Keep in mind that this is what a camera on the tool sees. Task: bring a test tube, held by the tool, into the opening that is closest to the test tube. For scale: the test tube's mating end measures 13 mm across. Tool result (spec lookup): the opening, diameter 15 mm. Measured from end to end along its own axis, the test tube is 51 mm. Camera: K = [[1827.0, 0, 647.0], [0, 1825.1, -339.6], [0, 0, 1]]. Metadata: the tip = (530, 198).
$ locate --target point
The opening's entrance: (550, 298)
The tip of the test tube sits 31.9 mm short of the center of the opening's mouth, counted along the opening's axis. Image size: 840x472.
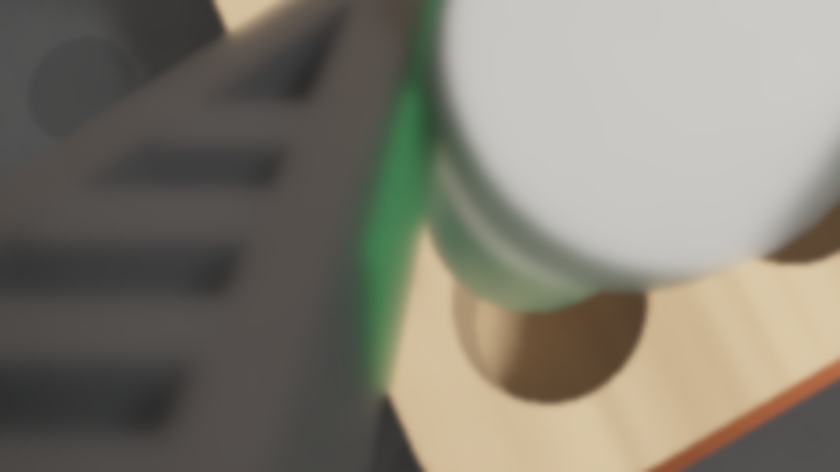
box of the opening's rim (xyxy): [451, 196, 648, 404]
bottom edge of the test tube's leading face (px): (527, 300)
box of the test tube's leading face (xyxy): [432, 99, 626, 300]
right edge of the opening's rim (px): (649, 298)
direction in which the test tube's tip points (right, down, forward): [-0.16, 0.38, 0.91]
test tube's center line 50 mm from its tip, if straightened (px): (448, 16)
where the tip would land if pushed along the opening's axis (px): (554, 251)
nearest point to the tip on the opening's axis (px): (524, 257)

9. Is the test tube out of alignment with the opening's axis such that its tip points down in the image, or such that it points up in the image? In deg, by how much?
up, 1°

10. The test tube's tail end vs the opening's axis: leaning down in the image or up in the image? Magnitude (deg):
down, 1°

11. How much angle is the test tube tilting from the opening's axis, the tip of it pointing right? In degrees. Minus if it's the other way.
-9

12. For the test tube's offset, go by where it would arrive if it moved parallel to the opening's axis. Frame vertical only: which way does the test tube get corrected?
Toward the bottom

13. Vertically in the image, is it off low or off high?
High
